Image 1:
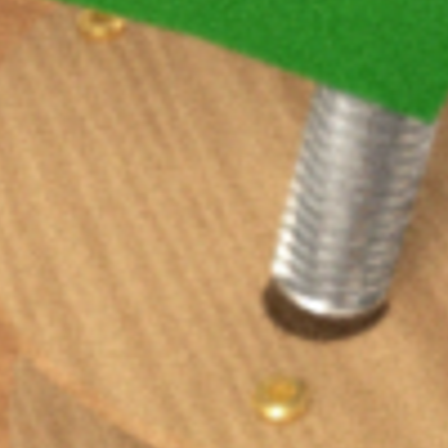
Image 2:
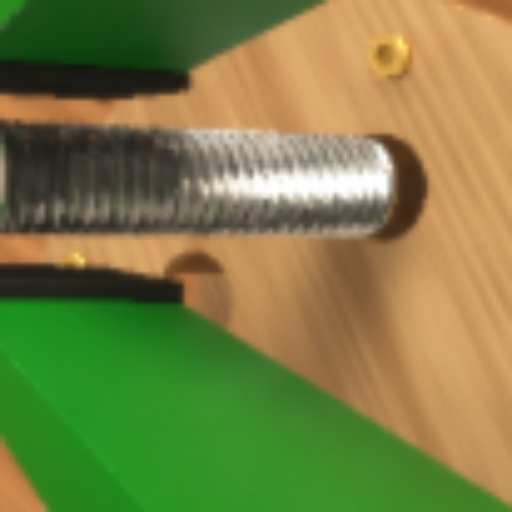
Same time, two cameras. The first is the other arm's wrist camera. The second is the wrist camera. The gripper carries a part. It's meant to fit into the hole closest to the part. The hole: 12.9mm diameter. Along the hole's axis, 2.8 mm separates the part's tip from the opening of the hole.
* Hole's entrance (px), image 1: [327, 297]
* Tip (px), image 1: [329, 276]
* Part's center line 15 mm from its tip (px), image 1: [361, 160]
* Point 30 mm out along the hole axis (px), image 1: [315, 47]
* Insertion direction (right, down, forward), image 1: [0.02, 0.74, 0.67]
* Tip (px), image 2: [362, 186]
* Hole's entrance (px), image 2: [378, 187]
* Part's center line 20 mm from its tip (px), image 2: [223, 183]
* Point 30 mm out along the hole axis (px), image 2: [211, 177]
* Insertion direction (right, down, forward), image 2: [0.77, 0.09, 0.63]
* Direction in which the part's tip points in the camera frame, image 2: [0.90, 0.06, 0.44]
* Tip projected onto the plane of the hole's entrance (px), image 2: [375, 187]
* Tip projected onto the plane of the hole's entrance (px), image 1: [330, 297]
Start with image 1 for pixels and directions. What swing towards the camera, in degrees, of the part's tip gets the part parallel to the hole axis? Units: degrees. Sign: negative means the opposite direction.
1.5
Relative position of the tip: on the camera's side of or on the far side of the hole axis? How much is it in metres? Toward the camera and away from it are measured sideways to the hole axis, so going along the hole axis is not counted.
0.0000 m
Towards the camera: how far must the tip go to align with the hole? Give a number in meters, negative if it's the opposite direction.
0.0000
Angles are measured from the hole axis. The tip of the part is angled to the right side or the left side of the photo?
It is angled to the left side.
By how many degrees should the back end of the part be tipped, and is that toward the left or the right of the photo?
13.1°, toward the left.
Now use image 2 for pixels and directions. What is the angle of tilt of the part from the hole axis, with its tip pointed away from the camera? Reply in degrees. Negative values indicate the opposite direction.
-13.1
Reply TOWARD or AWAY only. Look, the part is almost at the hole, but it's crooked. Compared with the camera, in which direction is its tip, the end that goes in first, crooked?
TOWARD
